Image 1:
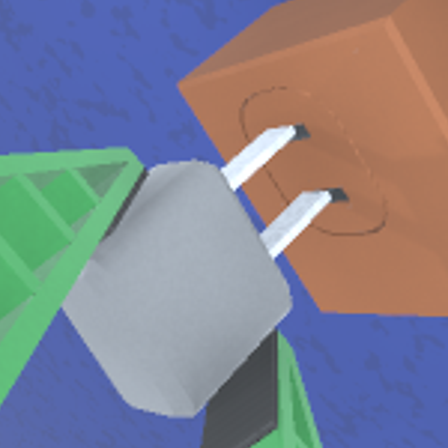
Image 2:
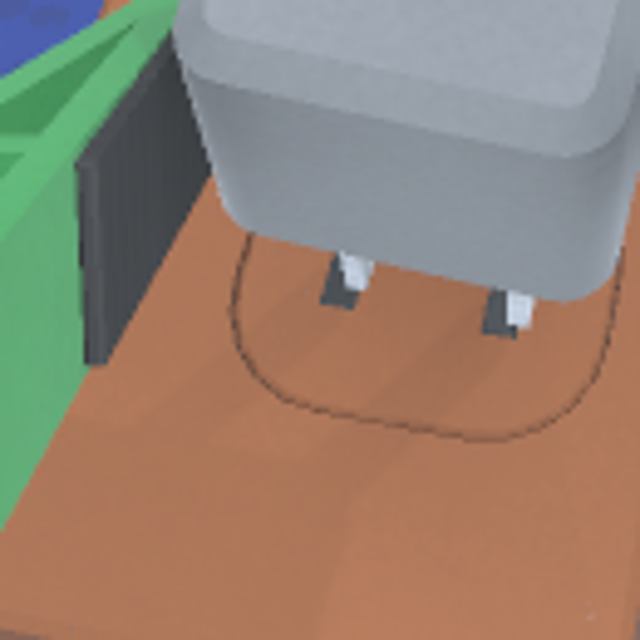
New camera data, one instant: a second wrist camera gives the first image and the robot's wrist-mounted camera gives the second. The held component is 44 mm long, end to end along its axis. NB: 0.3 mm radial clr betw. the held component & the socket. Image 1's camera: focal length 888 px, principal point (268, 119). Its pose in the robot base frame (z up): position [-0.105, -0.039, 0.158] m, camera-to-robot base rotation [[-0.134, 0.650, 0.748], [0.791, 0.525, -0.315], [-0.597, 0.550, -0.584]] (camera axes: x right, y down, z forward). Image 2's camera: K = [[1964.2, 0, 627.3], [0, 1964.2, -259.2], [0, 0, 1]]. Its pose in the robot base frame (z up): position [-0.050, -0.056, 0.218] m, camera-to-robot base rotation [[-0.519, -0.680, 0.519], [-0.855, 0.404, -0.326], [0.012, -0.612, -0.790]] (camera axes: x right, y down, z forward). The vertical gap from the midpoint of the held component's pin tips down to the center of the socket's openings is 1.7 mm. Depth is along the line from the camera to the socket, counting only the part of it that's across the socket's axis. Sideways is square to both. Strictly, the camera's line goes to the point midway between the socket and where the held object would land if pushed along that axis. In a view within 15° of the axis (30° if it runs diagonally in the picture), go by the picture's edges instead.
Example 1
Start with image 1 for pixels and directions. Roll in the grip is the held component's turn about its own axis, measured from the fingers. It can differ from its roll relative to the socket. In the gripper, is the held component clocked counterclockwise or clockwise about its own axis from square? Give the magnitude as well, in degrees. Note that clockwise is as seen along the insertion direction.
Clockwise, 12°
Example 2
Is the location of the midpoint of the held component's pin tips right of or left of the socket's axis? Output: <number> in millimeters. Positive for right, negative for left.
-1.5
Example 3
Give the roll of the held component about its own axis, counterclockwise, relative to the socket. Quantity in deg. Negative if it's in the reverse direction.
-2
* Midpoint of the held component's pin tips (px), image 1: (300, 162)
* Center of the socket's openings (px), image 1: (311, 165)
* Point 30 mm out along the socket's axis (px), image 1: (194, 284)
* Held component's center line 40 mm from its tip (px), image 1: (129, 326)
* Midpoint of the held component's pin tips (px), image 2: (448, 270)
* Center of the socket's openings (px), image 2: (428, 274)
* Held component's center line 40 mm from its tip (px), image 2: (423, 12)
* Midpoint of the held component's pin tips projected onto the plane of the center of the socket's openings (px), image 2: (449, 279)
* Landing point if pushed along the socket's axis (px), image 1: (306, 156)
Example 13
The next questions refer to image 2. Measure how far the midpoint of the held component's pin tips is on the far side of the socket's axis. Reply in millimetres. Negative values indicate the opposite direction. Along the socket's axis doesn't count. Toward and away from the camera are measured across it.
-0.7
